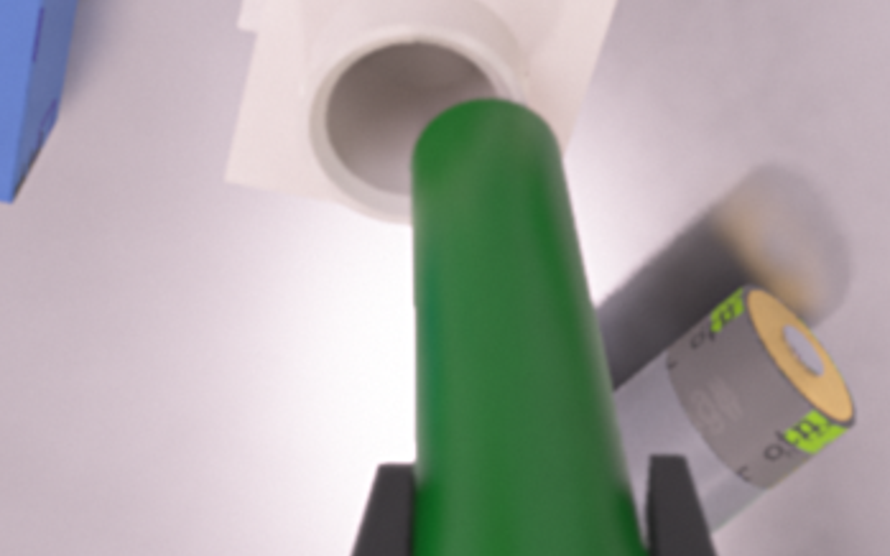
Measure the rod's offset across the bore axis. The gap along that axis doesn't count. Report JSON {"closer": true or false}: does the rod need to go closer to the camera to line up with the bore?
{"closer": true}

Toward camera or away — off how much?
4 mm away from the camera.

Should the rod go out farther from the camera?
No

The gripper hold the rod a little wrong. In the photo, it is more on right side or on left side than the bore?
Right side

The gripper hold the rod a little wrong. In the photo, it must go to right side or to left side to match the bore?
Left side

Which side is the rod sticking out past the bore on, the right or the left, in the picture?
right

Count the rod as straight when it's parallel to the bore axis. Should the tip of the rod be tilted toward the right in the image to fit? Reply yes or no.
yes

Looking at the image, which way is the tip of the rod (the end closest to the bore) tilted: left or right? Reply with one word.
left

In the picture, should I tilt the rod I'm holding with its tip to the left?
No

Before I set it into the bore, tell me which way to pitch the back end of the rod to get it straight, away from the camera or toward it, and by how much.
Away from the camera by 2°
